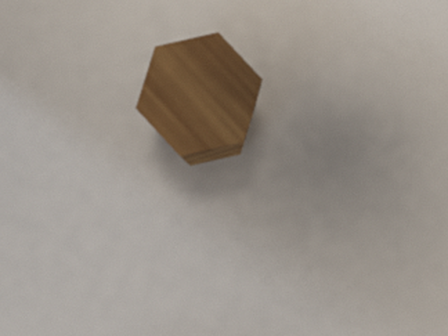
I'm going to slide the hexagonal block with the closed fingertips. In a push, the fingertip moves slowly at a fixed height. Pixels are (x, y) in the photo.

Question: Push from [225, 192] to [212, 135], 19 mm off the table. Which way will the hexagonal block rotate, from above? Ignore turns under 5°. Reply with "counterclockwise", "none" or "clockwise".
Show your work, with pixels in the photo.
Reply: In the photo, it goes mostly up.
The center of mass is at [202, 106].
The push's line passes through the center of mass.
Pushing up, through the center of mass, slides it with almost no turn.
Answer: none
